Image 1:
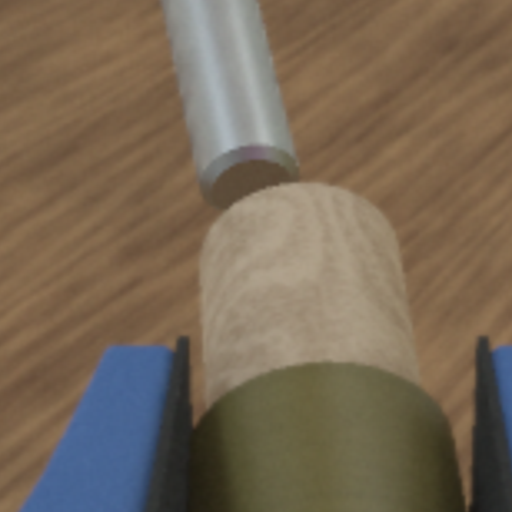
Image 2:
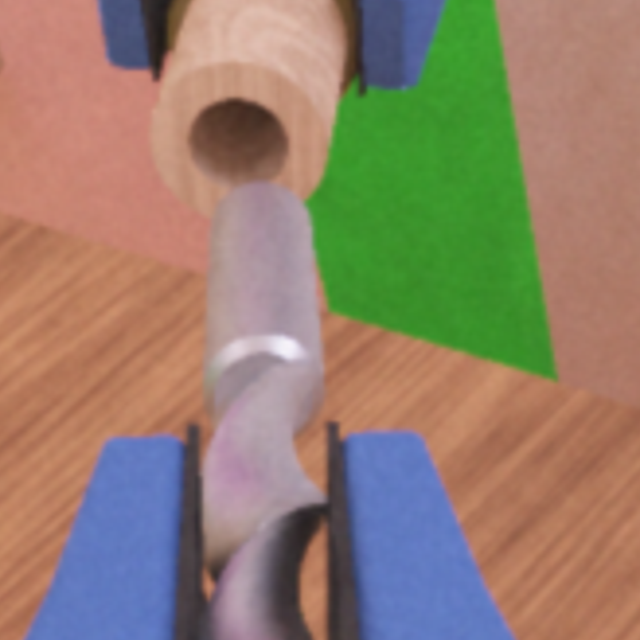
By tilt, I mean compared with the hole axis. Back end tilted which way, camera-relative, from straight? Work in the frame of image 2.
Toward the camera.

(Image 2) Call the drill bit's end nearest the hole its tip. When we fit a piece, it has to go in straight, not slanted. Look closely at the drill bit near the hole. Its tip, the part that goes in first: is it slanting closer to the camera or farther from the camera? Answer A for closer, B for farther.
B

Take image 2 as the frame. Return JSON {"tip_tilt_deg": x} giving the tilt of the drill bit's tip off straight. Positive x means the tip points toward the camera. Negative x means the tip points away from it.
{"tip_tilt_deg": -12}

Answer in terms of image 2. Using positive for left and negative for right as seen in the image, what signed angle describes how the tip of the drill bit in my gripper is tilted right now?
4°

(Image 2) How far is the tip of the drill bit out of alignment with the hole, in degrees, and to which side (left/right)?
4 degrees, left

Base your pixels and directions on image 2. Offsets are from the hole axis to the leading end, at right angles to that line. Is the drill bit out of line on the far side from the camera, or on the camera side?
On the far side from the camera, 0.6 mm.

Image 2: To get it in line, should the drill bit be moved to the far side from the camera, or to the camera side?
To the camera side, 0.6 mm.

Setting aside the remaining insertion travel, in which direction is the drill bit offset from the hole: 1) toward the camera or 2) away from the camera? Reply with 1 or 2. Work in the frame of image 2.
2

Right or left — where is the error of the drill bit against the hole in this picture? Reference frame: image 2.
Right

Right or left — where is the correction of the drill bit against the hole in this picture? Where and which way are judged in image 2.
Left
